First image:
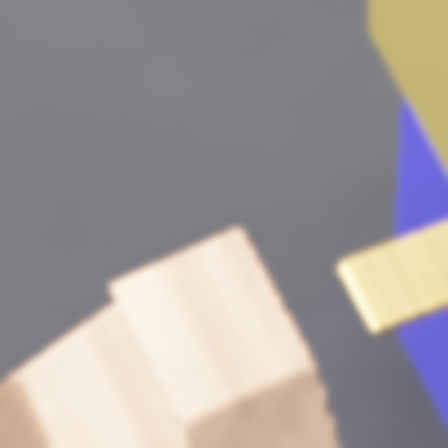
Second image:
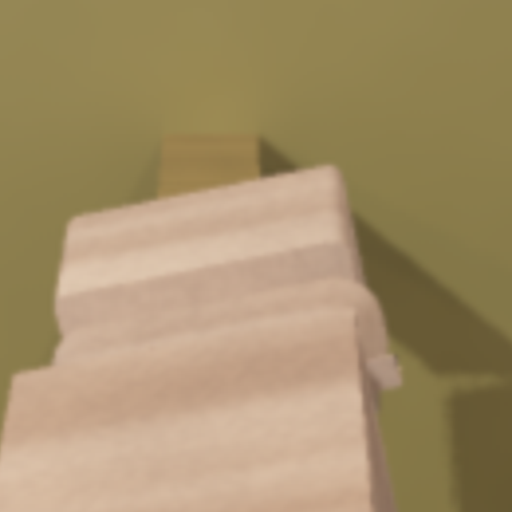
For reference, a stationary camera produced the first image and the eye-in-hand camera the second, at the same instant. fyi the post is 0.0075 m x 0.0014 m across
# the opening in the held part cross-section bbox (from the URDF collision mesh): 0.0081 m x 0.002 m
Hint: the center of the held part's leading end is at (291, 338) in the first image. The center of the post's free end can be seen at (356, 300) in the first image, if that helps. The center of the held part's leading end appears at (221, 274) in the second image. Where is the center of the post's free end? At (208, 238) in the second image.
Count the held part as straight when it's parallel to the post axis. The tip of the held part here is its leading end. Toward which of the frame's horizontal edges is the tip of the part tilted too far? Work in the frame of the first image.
Toward the top edge

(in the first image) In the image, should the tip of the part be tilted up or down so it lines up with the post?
down

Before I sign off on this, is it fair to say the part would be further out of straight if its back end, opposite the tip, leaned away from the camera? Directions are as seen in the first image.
Yes

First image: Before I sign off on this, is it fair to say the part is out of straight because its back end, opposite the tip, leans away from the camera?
Yes

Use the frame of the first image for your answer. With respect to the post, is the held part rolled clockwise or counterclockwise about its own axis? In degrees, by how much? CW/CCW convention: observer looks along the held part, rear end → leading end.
13° counterclockwise

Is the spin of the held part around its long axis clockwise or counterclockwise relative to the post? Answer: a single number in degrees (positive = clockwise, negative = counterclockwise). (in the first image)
-13

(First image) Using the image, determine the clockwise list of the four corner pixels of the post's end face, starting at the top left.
(339, 262), (374, 329), (374, 338), (339, 271)

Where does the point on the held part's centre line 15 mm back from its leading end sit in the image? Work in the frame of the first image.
(133, 410)

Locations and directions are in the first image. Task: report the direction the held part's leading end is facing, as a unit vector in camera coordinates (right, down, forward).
[0.90, -0.37, 0.24]

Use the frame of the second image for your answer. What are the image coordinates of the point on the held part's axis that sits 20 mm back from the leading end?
(218, 413)

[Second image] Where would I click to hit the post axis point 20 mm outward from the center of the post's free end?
(206, 327)

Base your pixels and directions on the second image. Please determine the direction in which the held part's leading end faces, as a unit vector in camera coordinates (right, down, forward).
[0.02, -0.51, 0.86]

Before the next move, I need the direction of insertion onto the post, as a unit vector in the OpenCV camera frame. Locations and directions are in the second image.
[0.01, -0.39, 0.92]

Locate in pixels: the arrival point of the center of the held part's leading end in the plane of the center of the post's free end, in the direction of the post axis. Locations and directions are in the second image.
(221, 246)

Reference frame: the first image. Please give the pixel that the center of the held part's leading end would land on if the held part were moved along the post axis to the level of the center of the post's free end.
(360, 311)

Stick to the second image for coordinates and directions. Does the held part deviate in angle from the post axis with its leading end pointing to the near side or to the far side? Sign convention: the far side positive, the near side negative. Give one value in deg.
-8
